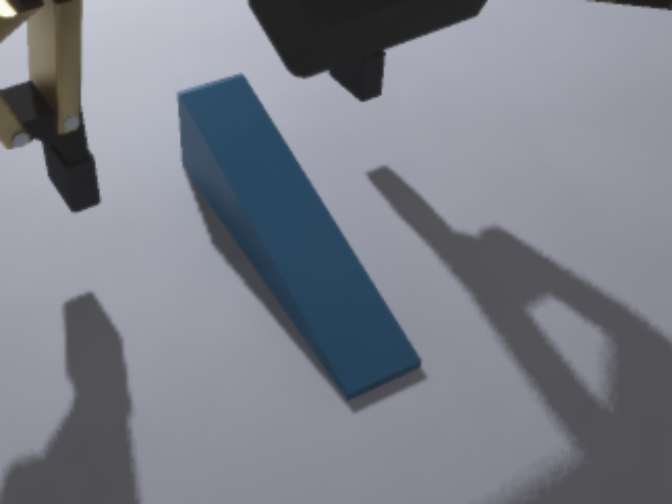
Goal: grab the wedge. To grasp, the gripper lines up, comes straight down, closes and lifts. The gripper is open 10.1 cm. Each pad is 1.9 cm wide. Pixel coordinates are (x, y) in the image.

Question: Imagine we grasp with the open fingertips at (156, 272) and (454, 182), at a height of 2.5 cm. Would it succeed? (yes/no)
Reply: no
